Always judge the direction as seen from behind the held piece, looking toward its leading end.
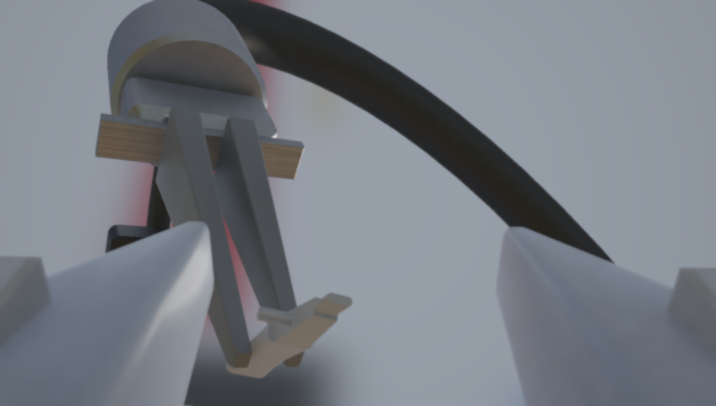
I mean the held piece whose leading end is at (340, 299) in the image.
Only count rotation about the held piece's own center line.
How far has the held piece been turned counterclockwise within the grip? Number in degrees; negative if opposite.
11
